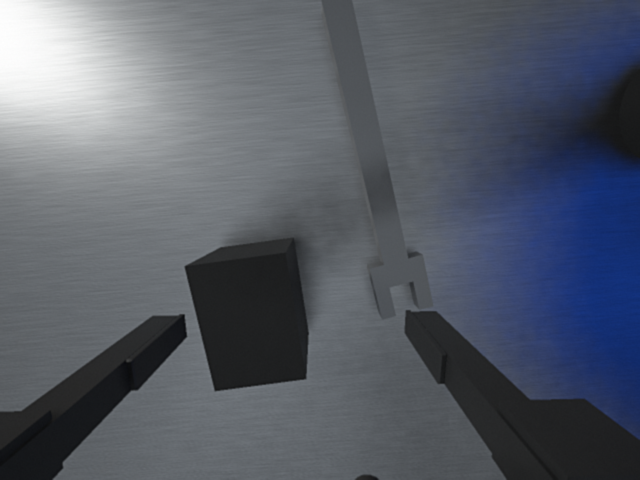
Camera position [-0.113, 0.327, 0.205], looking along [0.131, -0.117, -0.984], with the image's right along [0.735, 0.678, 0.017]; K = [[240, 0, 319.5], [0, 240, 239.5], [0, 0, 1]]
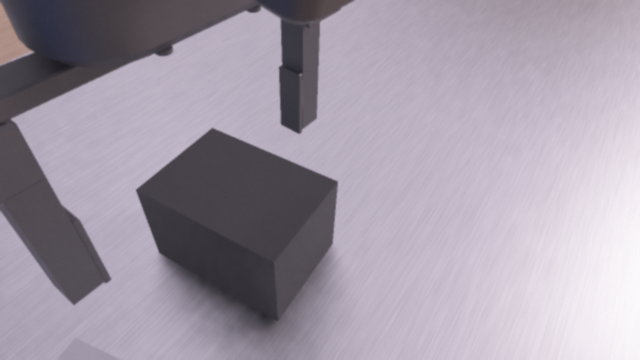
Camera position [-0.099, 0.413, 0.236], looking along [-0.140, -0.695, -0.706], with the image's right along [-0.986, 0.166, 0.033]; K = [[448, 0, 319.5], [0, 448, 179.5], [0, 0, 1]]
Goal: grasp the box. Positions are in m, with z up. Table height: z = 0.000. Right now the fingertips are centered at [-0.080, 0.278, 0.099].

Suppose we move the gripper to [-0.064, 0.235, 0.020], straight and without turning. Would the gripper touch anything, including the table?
Yes.

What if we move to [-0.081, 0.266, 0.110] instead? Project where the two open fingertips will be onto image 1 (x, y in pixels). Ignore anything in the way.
[153, 355] and [392, 351]

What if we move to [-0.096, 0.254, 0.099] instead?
[128, 339] and [346, 335]

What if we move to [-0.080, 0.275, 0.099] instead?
[182, 329] and [399, 325]

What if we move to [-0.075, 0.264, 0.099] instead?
[177, 351] and [391, 347]
